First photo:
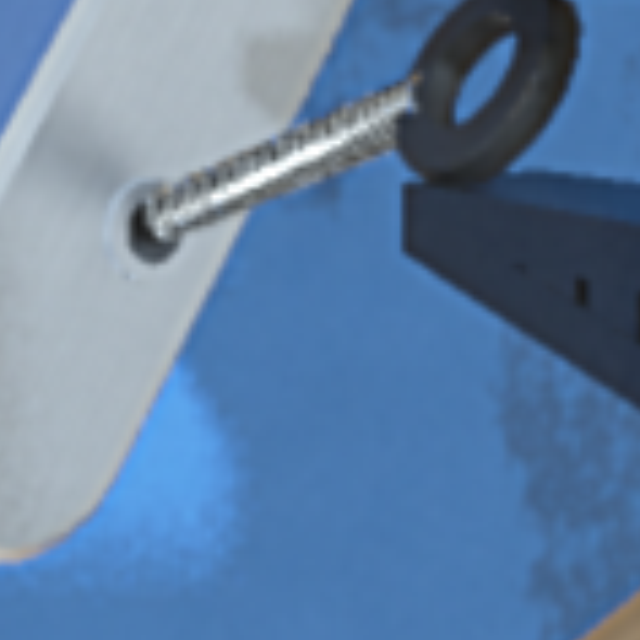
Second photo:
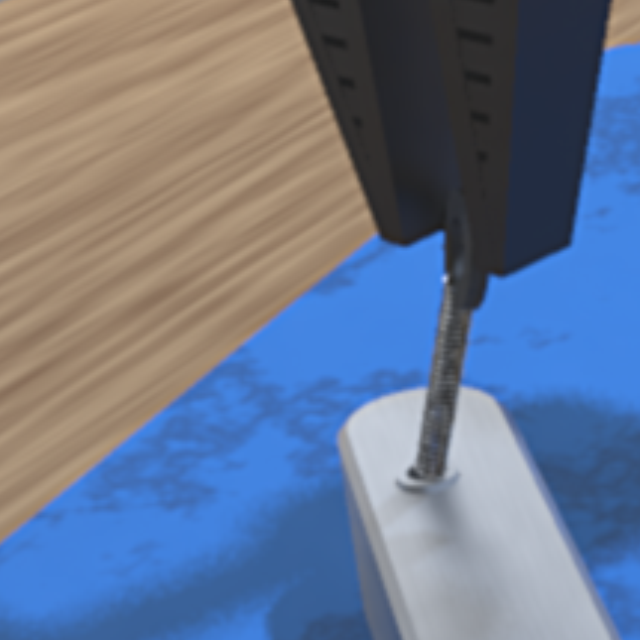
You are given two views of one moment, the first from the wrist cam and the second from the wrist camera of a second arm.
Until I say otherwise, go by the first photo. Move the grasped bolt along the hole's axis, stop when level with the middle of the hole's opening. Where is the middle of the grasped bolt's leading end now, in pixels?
(160, 212)

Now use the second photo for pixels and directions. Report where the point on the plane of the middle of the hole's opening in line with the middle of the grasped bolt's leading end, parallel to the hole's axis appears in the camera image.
(431, 475)

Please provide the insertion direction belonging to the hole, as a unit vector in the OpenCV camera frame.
[0.04, 0.90, 0.44]

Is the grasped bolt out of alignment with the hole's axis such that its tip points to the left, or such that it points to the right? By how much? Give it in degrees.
Left, 12°

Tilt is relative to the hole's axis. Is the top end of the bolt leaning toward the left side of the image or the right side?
Right side

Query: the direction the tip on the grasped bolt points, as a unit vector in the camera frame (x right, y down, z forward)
[-0.24, 0.76, 0.61]

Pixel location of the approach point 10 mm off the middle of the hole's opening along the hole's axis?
(416, 399)

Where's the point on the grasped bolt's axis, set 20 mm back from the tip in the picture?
(450, 346)

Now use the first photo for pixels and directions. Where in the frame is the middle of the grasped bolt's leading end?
(166, 213)

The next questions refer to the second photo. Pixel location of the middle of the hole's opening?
(426, 470)

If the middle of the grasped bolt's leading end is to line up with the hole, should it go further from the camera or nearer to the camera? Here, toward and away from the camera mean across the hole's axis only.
Further

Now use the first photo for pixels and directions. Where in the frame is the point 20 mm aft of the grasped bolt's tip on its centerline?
(334, 142)

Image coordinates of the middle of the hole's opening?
(155, 230)

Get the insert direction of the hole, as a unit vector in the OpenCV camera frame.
[-0.59, -0.04, 0.81]

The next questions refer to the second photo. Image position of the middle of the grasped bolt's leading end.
(430, 469)

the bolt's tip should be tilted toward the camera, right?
yes

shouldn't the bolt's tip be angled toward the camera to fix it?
yes

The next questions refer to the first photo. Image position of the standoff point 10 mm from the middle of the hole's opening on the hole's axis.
(238, 248)
